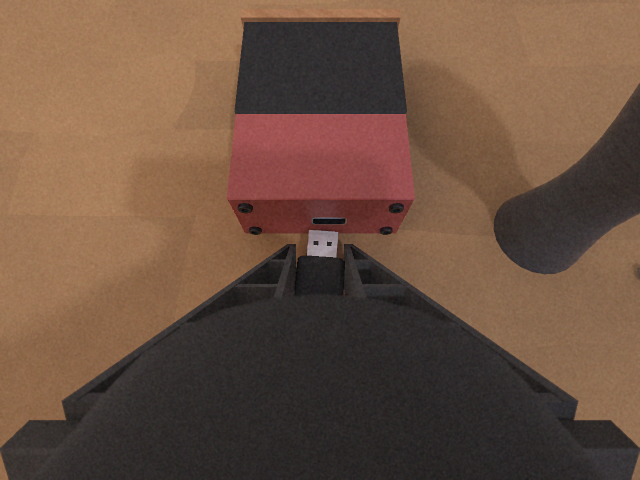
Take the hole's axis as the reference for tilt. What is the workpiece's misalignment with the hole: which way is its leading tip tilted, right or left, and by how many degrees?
Right, 4 degrees
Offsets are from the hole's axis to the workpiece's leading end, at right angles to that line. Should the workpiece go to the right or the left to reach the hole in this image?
The right
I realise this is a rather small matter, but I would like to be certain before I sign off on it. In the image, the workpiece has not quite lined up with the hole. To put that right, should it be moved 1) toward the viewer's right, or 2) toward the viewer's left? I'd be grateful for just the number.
1
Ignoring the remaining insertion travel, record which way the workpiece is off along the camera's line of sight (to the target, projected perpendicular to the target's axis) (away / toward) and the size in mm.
Away, 5.3 mm
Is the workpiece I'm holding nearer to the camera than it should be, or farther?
It's farther than it should be.
